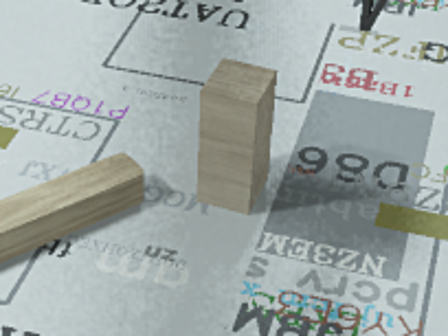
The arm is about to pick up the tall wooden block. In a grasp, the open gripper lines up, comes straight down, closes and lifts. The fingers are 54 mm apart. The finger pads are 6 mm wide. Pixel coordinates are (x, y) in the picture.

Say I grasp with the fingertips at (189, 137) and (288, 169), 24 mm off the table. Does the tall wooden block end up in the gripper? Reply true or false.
true
